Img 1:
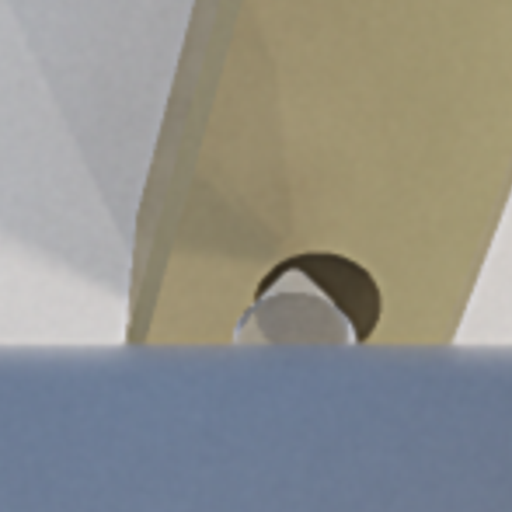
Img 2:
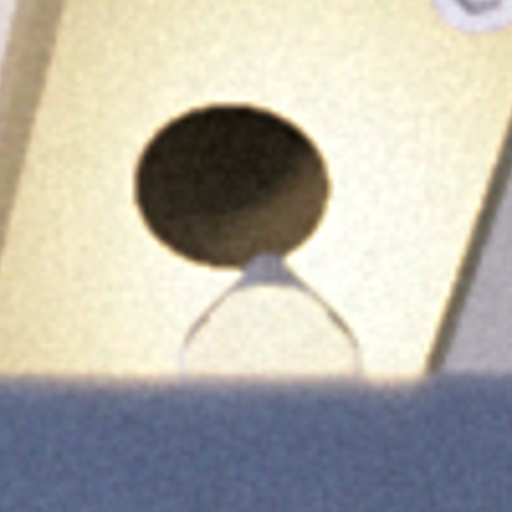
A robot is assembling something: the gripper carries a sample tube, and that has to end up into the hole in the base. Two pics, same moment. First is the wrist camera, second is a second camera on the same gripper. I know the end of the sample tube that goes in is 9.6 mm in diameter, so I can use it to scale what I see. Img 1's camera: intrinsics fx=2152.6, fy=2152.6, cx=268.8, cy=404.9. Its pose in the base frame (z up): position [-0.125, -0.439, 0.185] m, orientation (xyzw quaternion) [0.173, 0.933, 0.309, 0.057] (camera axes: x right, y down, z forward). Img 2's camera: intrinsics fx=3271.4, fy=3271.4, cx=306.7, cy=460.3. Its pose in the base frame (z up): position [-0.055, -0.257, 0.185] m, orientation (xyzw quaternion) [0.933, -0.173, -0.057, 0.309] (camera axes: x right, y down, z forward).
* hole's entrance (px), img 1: (317, 306)
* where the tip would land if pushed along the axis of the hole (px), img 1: (294, 267)
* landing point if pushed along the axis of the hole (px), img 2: (269, 249)
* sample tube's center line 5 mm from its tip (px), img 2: (269, 324)

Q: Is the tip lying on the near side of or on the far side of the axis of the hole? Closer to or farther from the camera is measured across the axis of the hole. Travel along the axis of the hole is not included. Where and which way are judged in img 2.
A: far side

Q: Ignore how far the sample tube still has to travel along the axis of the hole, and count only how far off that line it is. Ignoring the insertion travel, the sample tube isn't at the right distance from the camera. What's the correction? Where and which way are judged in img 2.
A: Bring it closer to the camera.
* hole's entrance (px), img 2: (232, 188)
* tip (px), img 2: (269, 272)
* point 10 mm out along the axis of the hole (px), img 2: (228, 291)

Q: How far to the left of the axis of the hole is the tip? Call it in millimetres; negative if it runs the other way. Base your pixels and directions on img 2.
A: -2.1

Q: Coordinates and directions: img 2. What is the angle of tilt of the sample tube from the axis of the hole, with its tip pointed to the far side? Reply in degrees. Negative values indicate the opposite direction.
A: 0
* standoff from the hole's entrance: 2.3 mm
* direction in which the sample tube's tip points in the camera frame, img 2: [-0.01, -0.60, 0.80]
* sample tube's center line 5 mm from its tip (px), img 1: (294, 316)
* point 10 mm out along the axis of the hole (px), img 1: (319, 376)
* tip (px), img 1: (294, 282)

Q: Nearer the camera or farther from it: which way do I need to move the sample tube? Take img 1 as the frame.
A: Farther from it.

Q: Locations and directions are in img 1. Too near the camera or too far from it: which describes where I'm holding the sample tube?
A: Too near the camera.
